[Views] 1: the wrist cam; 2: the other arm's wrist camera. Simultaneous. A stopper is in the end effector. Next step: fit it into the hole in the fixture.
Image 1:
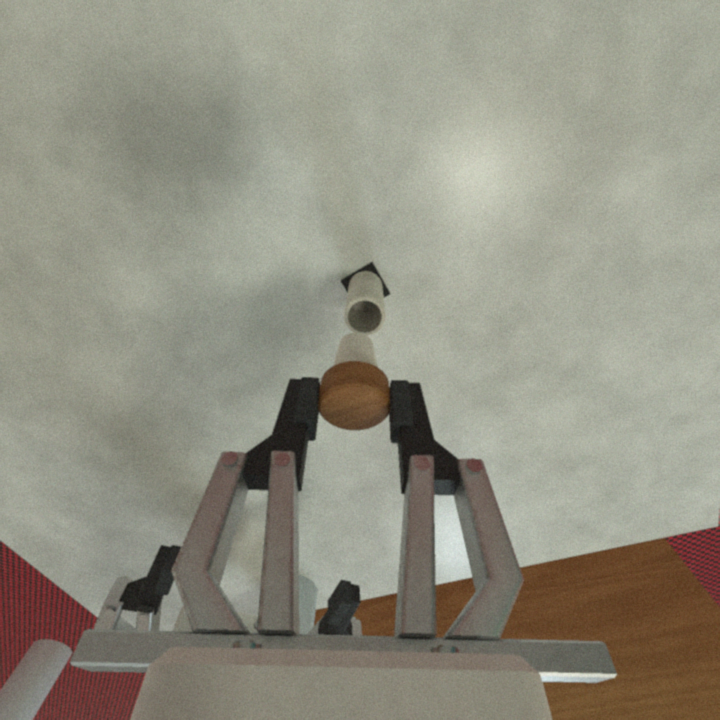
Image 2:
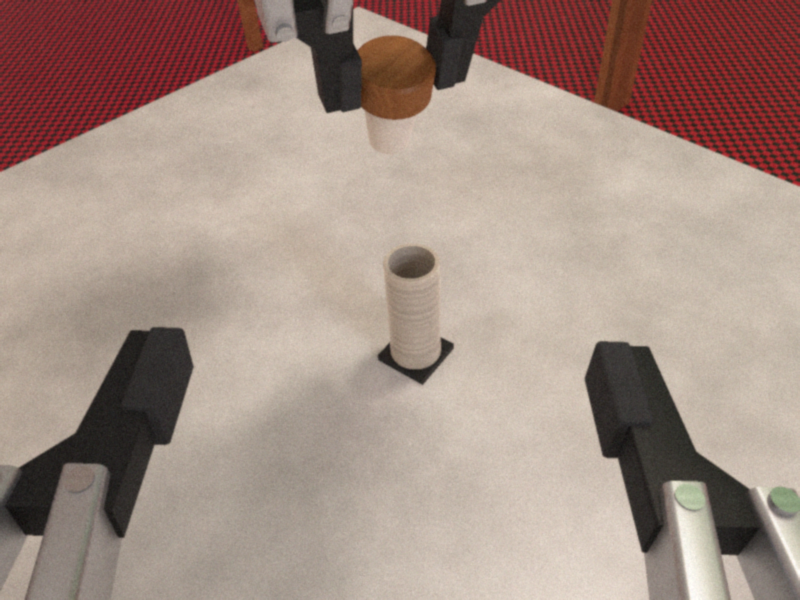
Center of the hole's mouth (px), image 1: (364, 317)
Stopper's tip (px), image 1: (356, 345)
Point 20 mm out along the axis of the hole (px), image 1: (364, 331)
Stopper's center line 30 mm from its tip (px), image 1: (354, 400)
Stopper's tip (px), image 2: (388, 138)
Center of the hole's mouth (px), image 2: (411, 261)
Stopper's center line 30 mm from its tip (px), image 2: (393, 72)
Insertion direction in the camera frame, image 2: [0.05, 0.68, 0.73]
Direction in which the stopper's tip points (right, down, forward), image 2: [-0.07, 0.48, 0.87]
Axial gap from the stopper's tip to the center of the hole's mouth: 54.1 mm
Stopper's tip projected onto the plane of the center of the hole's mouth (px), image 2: (396, 252)
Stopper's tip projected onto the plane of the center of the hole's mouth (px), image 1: (359, 303)
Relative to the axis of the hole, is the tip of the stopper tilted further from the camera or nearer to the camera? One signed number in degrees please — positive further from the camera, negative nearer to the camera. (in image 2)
+14
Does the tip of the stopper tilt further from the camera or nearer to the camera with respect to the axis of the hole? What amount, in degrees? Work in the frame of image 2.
Further, 14°
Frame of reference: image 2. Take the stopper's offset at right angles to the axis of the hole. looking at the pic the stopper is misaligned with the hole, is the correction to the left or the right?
to the right
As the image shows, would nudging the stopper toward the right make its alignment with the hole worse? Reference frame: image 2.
No
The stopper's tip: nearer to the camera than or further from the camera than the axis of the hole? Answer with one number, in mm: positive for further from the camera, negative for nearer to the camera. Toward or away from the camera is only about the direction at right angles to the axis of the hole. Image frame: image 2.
+6.4
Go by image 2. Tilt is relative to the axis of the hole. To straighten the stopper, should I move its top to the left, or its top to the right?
Top to the left
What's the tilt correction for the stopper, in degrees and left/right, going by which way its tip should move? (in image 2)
6° right
